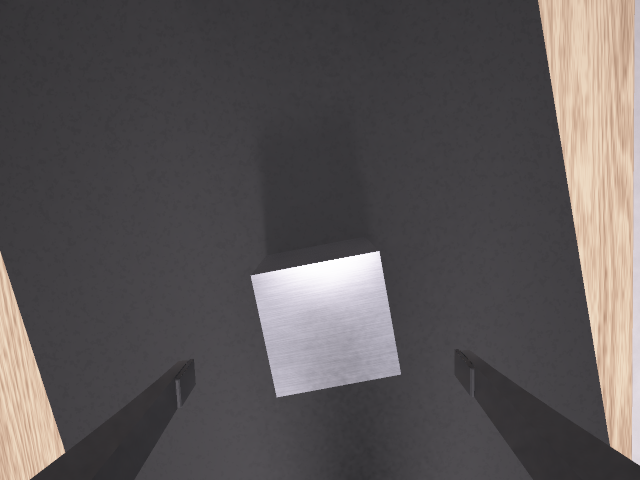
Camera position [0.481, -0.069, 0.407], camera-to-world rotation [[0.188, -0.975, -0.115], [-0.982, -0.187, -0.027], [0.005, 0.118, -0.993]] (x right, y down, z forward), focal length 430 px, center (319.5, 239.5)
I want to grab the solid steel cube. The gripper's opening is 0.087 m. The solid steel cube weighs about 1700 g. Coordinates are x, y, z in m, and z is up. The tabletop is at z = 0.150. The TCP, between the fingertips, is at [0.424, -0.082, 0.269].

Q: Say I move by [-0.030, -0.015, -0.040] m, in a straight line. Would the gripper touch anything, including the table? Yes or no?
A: No

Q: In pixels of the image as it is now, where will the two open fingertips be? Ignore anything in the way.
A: [244, 403] and [444, 395]

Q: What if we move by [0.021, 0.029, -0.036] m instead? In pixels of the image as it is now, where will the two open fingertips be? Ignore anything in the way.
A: [158, 273] and [369, 266]

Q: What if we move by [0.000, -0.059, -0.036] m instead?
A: [358, 360] and [564, 353]

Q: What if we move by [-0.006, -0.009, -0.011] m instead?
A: [224, 379] and [463, 370]

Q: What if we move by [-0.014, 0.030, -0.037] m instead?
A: [144, 352] and [349, 345]
